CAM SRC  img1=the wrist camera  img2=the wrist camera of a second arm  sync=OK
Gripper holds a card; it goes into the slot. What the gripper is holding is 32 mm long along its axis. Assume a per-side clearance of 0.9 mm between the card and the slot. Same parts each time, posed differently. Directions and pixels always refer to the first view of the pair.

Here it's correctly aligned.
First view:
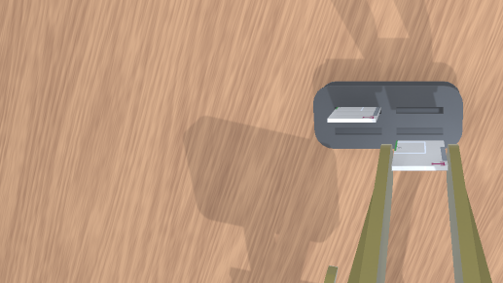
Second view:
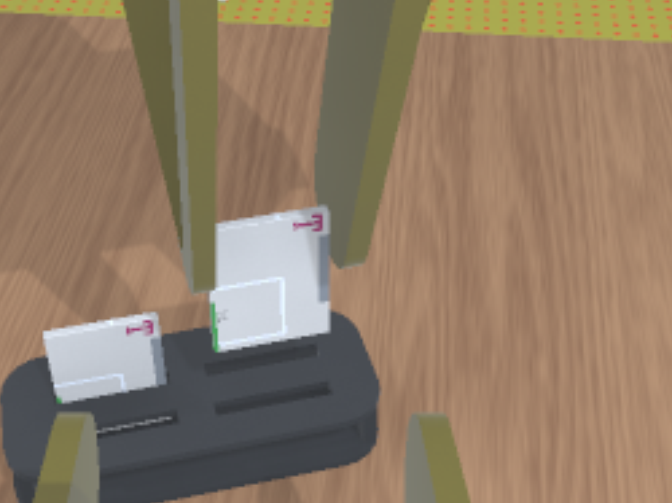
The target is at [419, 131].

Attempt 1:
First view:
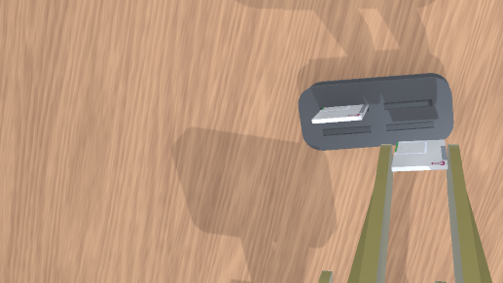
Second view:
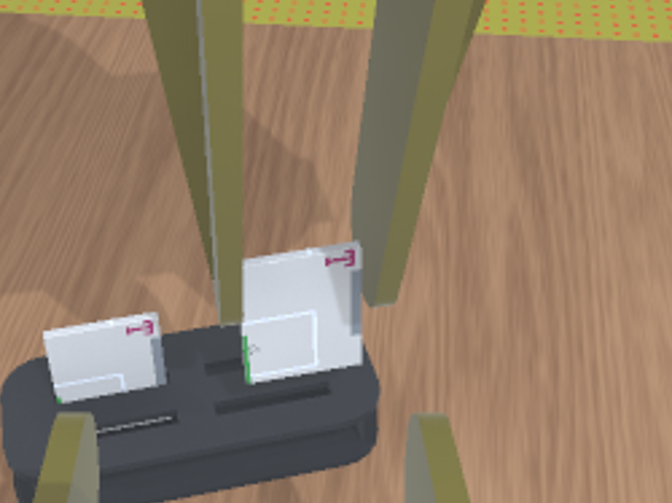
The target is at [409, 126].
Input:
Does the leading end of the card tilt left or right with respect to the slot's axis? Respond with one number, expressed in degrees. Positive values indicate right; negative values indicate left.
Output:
1

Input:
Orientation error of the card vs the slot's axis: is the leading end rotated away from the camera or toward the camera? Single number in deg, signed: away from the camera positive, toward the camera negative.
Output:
0

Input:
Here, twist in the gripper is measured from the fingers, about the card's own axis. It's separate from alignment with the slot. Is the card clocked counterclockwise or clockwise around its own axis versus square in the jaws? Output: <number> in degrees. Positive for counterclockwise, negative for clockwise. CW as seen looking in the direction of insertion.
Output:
3

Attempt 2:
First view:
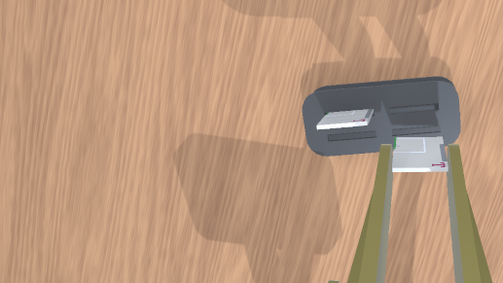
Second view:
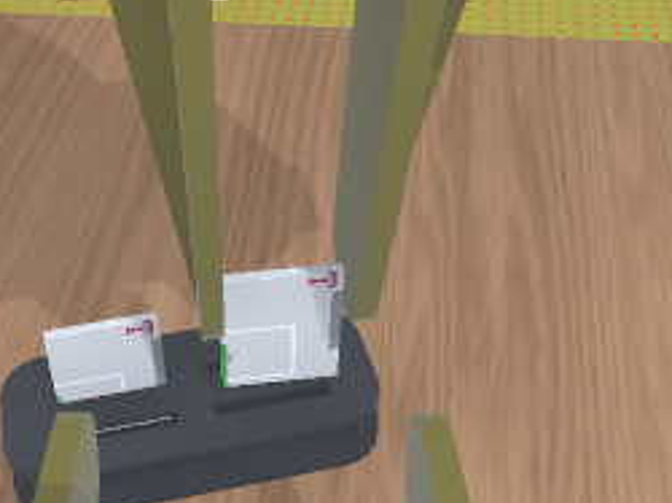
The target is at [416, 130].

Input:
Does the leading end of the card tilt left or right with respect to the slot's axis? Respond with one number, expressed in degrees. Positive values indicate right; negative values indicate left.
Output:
-2

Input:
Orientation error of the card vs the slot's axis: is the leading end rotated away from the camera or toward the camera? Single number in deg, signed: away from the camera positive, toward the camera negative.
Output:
-5

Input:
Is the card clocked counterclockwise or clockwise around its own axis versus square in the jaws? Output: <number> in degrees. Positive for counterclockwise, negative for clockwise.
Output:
0

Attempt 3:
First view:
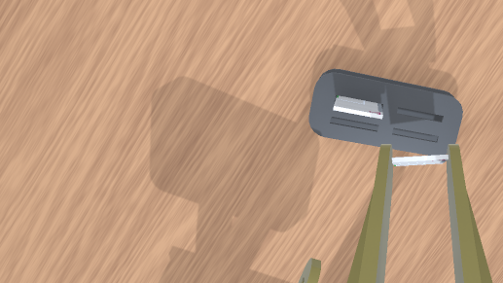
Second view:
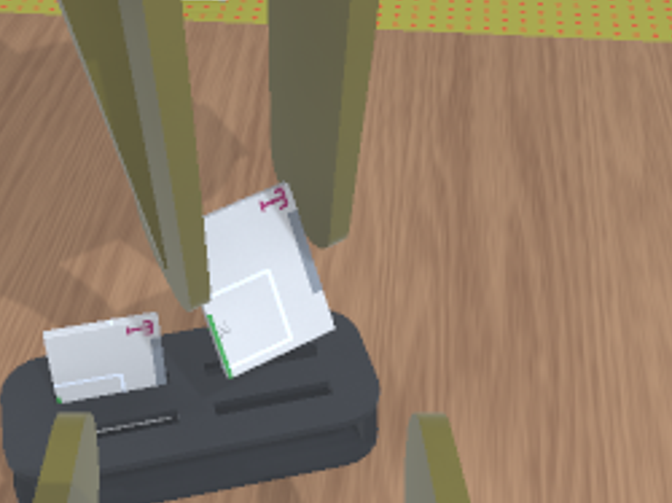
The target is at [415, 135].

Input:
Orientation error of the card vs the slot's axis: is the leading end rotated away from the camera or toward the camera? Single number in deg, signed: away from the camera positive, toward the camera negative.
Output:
26

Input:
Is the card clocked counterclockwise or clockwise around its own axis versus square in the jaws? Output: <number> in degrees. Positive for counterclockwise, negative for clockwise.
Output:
3

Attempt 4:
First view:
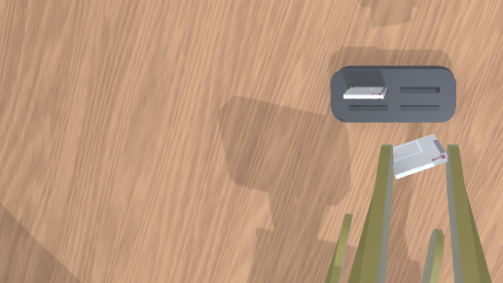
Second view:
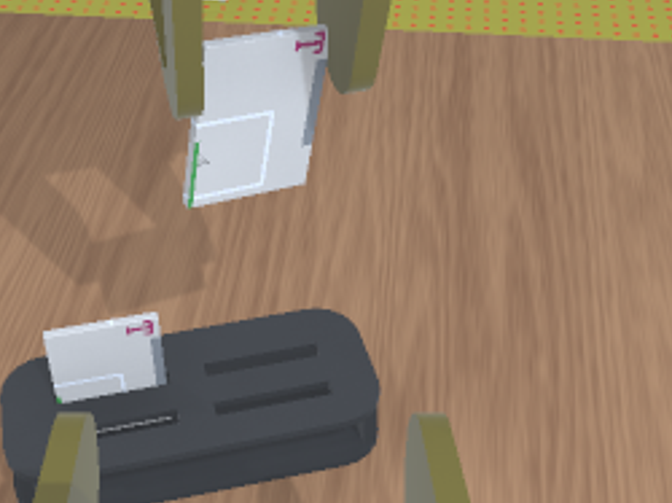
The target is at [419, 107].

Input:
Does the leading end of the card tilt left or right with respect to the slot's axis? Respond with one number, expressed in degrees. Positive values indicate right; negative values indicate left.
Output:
-10

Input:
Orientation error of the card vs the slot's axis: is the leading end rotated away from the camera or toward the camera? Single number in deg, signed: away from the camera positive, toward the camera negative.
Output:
1

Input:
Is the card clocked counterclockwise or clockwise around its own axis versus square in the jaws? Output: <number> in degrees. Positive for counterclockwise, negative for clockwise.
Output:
16

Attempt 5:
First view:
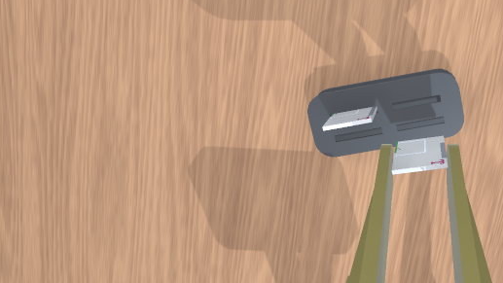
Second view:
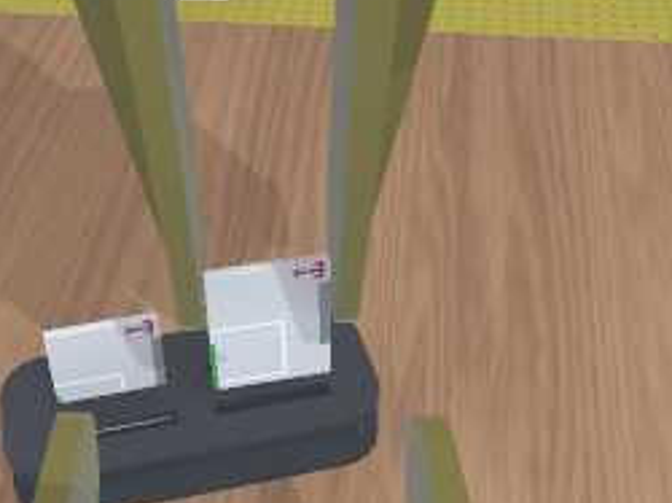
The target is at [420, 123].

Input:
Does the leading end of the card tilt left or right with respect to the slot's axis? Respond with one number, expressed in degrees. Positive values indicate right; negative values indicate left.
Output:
0

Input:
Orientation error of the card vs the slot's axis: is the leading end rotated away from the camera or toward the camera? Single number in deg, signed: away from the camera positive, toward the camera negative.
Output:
-3

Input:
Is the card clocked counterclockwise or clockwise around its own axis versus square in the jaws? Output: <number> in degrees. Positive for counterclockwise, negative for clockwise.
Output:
8
